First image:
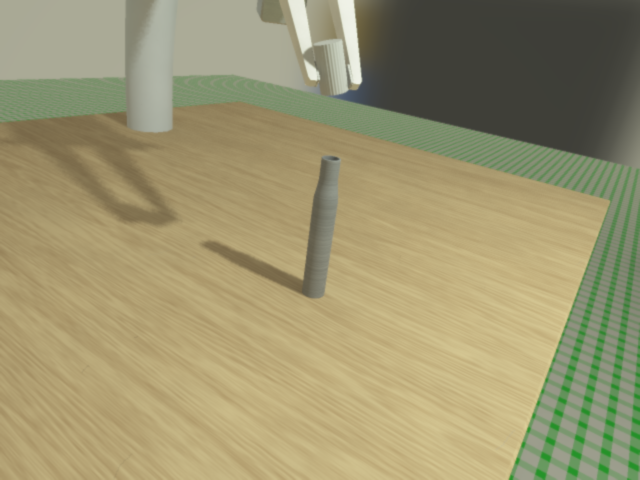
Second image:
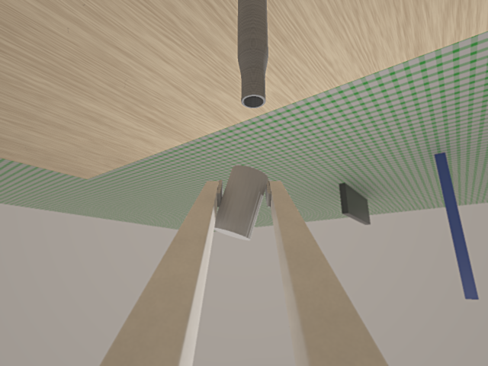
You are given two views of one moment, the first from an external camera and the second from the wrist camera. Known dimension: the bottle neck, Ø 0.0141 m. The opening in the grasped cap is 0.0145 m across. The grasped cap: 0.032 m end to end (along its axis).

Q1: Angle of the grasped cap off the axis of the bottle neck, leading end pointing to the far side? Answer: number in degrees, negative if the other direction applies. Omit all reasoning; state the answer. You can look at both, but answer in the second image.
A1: 1

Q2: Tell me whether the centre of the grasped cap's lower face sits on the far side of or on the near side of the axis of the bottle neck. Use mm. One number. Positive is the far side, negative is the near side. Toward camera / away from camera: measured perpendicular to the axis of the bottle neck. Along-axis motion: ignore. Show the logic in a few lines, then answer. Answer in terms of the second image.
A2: The second image: leading end at x=250, y=173, bottle neck at x=253, y=101
The first image: leading end at x=334, y=91, bottle neck at x=331, y=158
Let g be the gap along the axis, d the offset away from the second image's camera, and s the offset to the right in the second image
s ≈ -2.1 mm
In the second image it looks 35.1 mm out along the axis: 0.84 g + 0.55 d = 35.1
In the first image it looks 44.7 mm out along the axis: 0.96 g - 0.24 d + 0.11 s = 44.7
Solving: g = 45.4 mm, d = -5.5 mm
Answer: -5.5

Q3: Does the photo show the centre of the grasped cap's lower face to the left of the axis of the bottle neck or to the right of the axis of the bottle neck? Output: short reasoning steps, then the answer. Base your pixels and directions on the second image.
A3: Leading end at x=250, y=173, bottle neck at x=253, y=101
Gap along the axis ≈ 45.3 mm
Pushed straight on, it lands at x=249, y=96
Its miss has a component of 3.7 px left
Scale that way ≈ 1.77 px/mm
Offset = 3.7 / 1.77 = 2.1 mm
Answer: Left

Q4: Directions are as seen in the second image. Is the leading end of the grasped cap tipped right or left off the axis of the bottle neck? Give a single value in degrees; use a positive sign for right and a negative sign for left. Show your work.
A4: Leading end at x=250, y=173
30 mm back along its center line: x=232, y=230
If it were straight, that would be at x=250, y=233
The difference has a component of 18.3 px left
At about 2.09 px/mm, that's 18.3 / 2.09 = 8.8 mm
Its back end leans asin(8.8 / 30) = 17° that way, so its leading end points right
Answer: 17

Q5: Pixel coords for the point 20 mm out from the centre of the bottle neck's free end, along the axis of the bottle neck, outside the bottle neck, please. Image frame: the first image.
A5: x=335, y=130

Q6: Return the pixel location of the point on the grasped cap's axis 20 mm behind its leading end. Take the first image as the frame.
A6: x=330, y=61

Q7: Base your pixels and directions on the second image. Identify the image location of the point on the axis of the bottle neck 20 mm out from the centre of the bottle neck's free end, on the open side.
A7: x=253, y=133

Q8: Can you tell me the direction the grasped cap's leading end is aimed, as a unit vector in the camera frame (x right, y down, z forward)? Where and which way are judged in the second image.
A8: [0.29, -0.91, 0.29]

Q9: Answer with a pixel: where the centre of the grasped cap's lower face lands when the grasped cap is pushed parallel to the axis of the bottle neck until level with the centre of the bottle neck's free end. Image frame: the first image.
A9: x=326, y=155

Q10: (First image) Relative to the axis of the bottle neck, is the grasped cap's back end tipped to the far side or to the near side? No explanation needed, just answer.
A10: Near side

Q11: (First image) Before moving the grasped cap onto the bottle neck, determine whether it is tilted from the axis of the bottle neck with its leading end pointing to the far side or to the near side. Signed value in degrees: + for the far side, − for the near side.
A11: 6

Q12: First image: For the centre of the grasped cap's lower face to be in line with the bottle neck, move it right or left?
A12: Right

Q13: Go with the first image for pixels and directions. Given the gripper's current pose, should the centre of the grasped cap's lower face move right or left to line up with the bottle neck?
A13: Right
